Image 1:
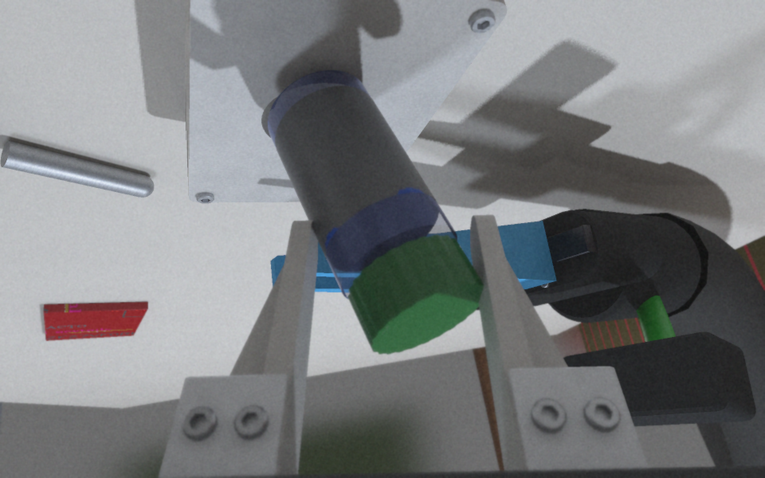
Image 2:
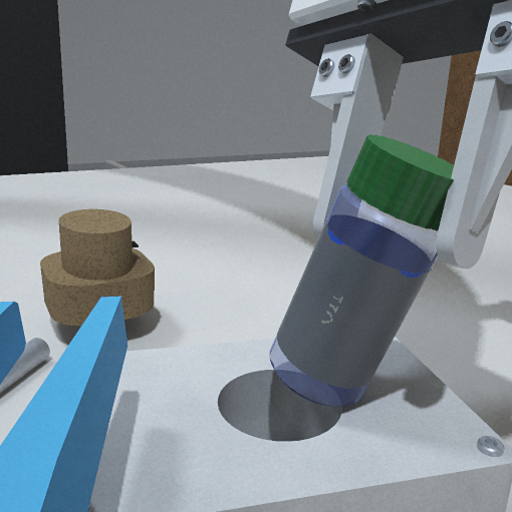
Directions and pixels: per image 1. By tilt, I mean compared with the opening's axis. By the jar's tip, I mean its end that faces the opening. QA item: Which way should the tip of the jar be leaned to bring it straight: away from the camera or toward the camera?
The tip should be leaned 11.5° toward the camera.
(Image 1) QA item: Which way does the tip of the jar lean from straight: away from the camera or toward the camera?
The tip leans 11.5° away from the camera.
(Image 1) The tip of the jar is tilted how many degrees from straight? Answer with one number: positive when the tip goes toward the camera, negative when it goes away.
-11.5°
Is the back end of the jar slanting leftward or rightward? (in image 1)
It slants rightward.
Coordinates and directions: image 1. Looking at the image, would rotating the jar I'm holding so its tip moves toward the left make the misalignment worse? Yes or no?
Yes
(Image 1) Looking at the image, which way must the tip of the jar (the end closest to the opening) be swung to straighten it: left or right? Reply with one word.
right
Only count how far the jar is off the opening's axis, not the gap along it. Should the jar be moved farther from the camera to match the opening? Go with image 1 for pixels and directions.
Yes
